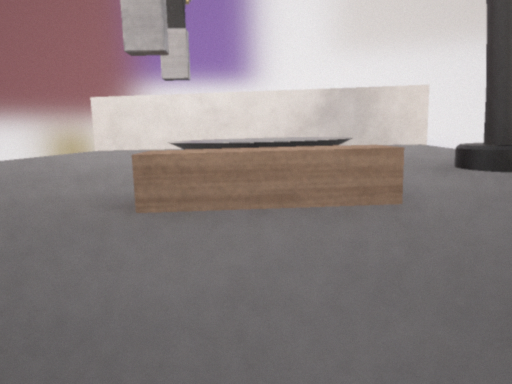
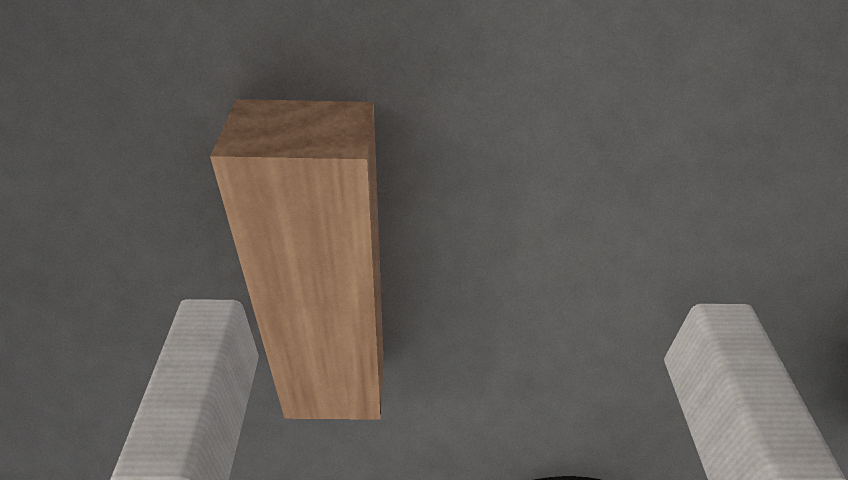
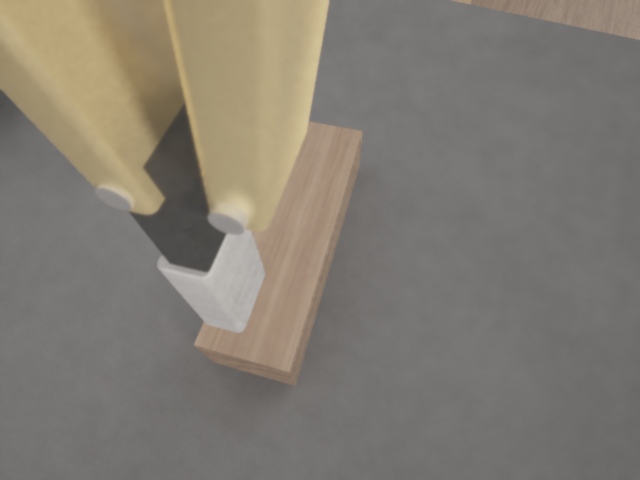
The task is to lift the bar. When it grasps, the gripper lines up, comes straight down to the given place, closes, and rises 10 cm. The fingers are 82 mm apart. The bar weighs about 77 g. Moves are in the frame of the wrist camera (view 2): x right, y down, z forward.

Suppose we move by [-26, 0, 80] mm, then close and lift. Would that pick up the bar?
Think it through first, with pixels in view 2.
Open fingertips: [245, 292] and [491, 294]
Their height above the table: 16 mm
Way in: clear.
The fingers overlap it by 11 mm from their tips.
Width at the pads: 37 mm
Once gripped, the pads press on it head-on.
Weight: about 77 g
Center of mass: [321, 288], 1 mm horizontally from the middle of where it's gripped
The pads can hold that.
Answer: Yes.
